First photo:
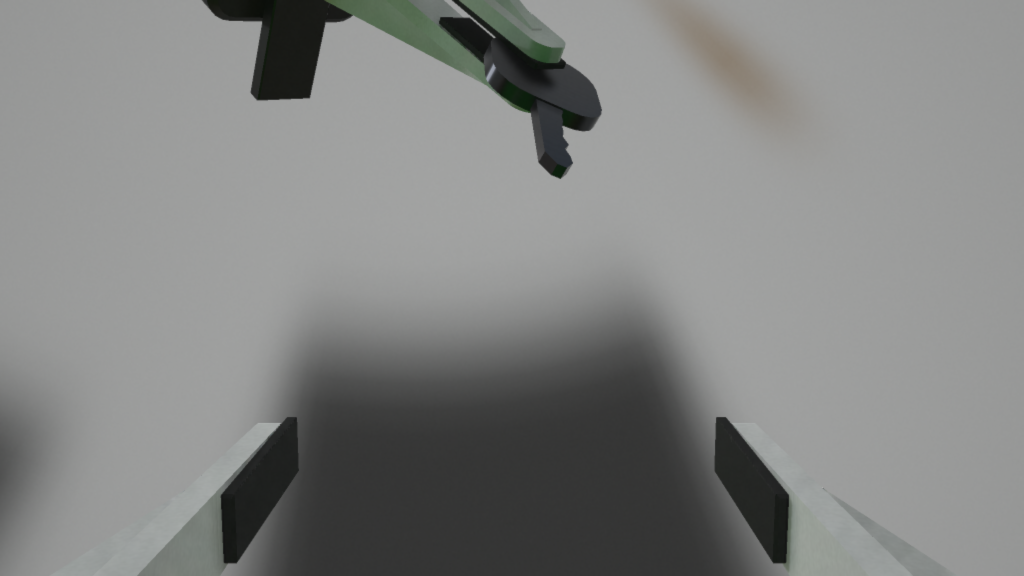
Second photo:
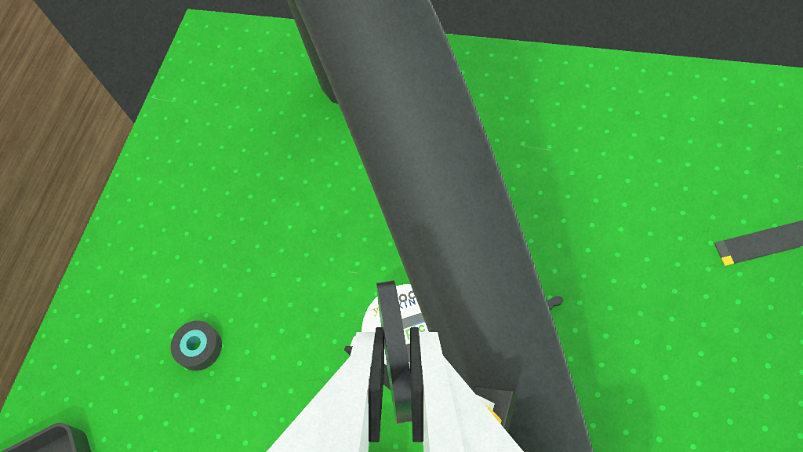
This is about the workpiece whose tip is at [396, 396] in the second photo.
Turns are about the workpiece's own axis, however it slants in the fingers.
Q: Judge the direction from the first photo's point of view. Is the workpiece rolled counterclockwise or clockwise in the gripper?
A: clockwise
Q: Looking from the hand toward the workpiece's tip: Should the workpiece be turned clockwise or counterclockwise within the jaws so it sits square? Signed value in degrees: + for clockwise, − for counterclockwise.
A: +9
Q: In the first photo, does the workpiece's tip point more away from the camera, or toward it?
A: toward
